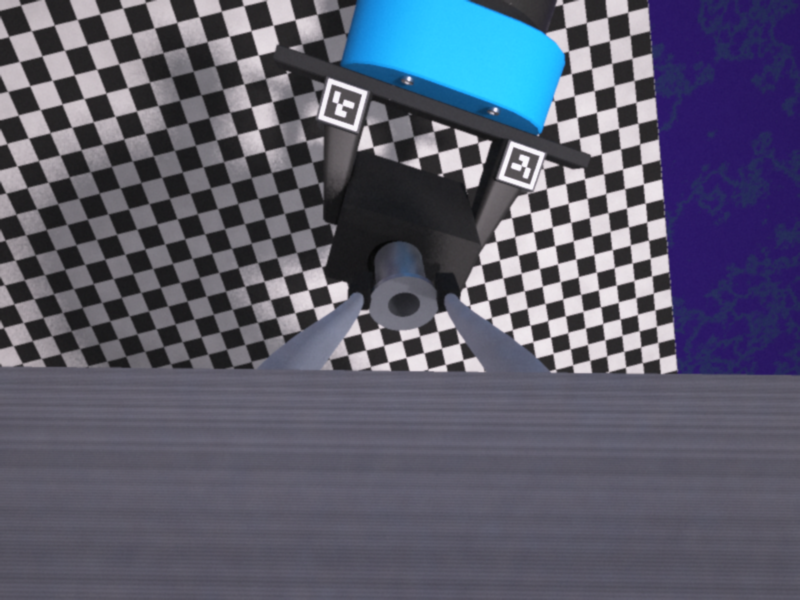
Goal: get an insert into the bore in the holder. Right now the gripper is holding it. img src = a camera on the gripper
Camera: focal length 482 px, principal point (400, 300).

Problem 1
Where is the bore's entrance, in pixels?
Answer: (394, 264)
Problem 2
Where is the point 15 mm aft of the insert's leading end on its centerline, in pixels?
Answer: (401, 286)
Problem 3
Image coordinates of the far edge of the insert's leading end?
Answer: (397, 280)
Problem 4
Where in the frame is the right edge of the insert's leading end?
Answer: (421, 261)
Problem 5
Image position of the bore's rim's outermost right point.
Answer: (421, 265)
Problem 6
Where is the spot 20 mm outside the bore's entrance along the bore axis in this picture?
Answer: (393, 293)
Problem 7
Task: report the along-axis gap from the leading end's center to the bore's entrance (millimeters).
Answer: 2
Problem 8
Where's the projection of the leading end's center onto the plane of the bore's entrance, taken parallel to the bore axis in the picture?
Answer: (398, 258)
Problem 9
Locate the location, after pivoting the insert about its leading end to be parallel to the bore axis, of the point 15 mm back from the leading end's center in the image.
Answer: (397, 282)
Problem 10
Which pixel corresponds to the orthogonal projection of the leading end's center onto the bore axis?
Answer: (394, 267)
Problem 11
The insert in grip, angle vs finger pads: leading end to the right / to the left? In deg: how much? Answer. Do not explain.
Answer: 5° left
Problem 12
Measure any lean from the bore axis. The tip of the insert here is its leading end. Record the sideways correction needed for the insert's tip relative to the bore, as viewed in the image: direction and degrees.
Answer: Right, 6°
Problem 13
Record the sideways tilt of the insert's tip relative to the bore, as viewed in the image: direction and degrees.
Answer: Left, 6°
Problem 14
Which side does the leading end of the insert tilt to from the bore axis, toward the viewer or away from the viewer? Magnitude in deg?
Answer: 6° toward
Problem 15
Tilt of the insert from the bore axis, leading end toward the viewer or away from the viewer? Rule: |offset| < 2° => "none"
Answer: Toward
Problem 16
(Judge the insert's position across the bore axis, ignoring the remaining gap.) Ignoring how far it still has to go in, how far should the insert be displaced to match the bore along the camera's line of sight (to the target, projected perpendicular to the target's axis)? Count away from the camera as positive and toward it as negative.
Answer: +3 mm
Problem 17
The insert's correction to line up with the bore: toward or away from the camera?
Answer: Away
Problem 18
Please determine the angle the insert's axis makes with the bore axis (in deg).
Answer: 8
